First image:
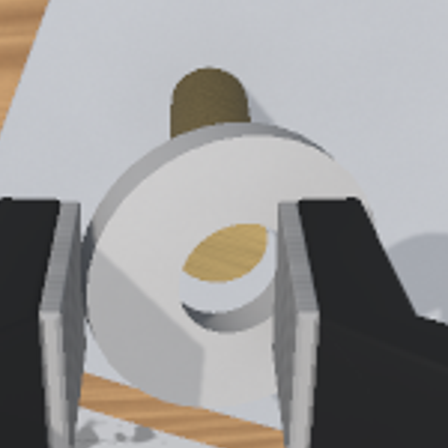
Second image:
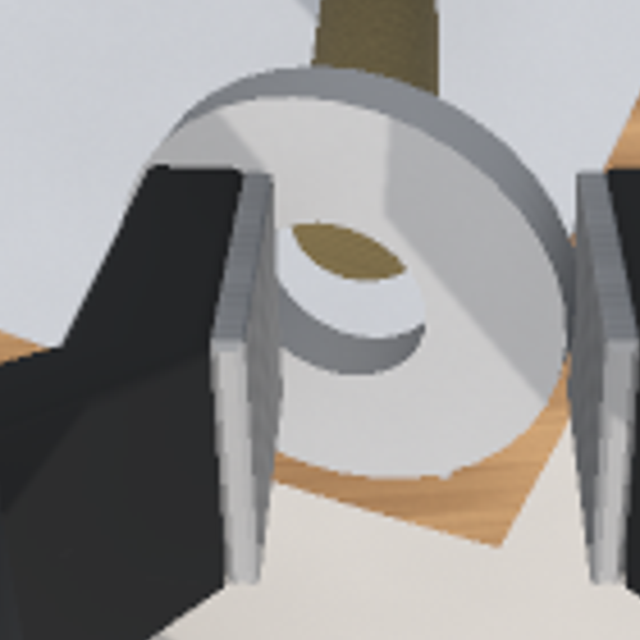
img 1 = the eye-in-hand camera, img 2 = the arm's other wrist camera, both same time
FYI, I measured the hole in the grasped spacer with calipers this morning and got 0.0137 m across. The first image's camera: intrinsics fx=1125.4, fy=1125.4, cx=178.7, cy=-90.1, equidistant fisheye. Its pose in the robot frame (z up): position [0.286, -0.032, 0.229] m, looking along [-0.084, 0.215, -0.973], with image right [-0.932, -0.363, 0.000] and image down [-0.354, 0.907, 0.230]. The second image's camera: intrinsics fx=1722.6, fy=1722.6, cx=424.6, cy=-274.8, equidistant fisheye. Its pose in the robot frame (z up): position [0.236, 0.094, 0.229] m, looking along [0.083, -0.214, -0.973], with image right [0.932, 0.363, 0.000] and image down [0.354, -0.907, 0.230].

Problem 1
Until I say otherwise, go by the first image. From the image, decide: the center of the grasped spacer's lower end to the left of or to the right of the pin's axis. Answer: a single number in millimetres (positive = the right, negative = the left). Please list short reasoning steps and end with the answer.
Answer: Leading end at (224, 260), pin at (218, 241)
Gap along the axis ≈ 5.9 mm
Pushed straight on, it lands at (222, 235)
Its miss has a component of 4.7 px to the right
Scale that way ≈ 8.4 px/mm
Offset = 4.7 / 8.4 = 0.6 mm
Final answer: 0.6
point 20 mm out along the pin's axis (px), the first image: (224, 336)
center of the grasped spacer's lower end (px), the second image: (356, 264)
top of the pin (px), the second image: (365, 217)
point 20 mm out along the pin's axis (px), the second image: (356, 361)
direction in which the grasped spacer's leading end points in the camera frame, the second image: [0.28, -0.29, 0.91]
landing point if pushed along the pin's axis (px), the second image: (358, 225)
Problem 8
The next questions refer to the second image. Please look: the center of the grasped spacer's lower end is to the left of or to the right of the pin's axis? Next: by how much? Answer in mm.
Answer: left, 0.4 mm
